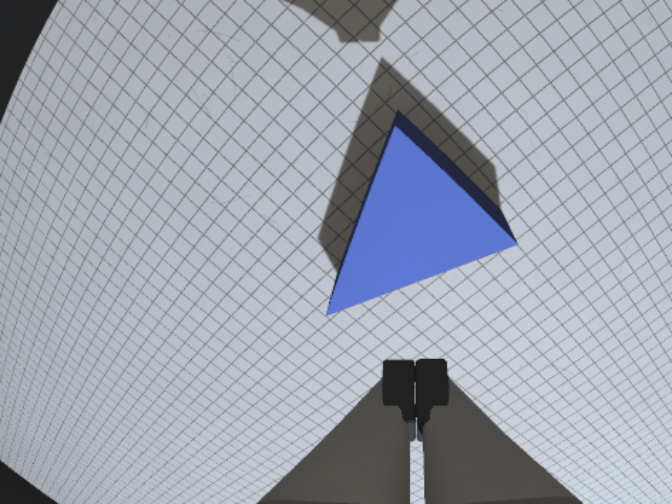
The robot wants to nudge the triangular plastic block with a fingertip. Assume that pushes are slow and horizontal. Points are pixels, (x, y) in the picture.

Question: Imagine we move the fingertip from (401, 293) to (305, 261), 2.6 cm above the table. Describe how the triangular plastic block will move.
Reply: It slides, and turns clockwise by about 25° (seen from above).

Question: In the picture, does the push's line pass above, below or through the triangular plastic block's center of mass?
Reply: Below it

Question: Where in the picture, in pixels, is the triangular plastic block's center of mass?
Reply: (410, 216)

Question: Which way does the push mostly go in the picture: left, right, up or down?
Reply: left
